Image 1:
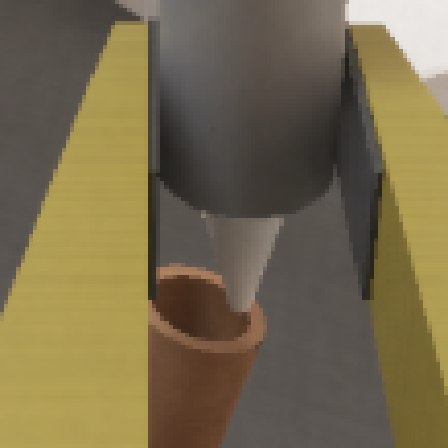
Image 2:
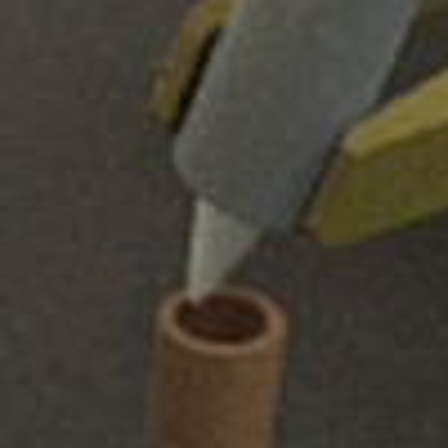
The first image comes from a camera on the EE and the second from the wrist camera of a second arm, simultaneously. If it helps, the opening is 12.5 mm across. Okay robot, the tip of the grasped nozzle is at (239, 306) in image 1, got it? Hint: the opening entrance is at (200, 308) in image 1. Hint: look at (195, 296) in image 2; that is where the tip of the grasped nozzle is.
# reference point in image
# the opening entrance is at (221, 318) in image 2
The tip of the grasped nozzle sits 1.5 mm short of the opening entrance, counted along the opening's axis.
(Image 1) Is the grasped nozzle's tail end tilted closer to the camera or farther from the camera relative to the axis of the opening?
Closer
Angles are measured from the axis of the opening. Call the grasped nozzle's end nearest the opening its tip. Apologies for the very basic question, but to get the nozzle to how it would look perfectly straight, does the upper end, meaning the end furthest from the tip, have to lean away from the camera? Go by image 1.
Yes
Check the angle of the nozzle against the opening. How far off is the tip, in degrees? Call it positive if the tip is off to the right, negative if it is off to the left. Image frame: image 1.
+14°
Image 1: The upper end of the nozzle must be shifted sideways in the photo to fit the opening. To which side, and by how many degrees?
Right, 14°
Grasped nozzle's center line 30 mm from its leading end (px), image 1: (248, 94)
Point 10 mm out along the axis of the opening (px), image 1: (225, 241)
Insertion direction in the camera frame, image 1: [-0.26, 0.85, 0.46]
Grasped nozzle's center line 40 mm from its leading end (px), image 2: (305, 49)
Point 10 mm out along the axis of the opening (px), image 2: (228, 253)
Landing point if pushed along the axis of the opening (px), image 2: (194, 305)
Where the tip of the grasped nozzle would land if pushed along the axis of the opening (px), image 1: (236, 316)
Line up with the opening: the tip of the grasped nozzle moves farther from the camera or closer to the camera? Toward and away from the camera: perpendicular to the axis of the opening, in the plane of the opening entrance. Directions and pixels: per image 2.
Closer
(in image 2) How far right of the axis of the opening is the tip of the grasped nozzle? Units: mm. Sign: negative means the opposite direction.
-4
